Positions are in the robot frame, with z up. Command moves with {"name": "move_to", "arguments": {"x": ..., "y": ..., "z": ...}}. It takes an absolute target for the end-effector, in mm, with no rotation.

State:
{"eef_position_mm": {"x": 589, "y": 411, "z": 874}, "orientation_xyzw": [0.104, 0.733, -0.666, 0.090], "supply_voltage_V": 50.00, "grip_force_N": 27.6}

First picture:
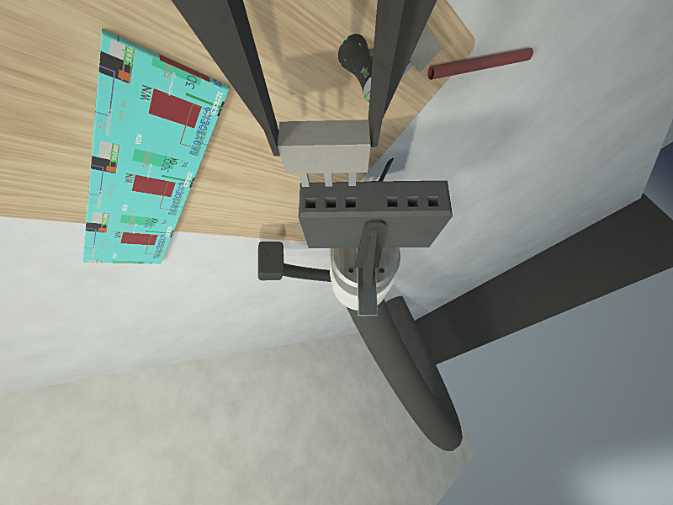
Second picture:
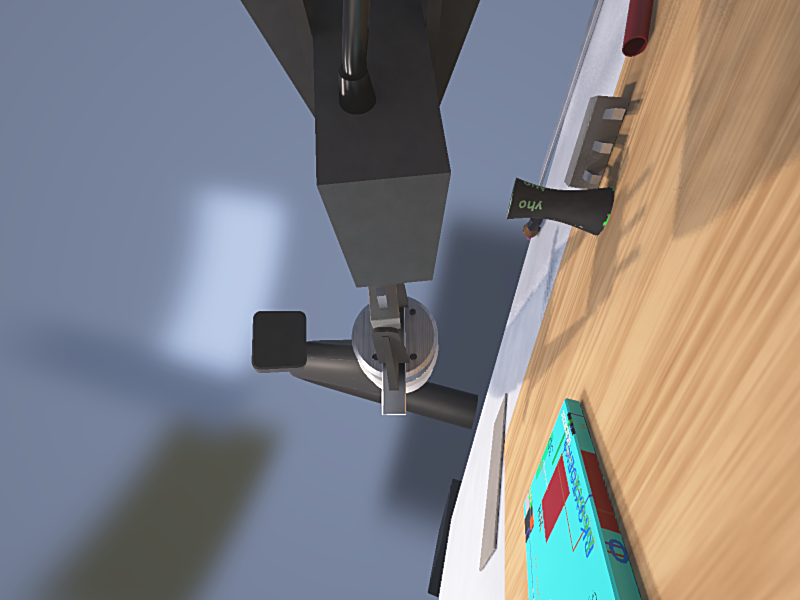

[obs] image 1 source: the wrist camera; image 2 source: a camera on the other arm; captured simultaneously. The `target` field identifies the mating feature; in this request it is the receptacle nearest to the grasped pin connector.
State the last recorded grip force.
27.6 N

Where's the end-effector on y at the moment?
411 mm
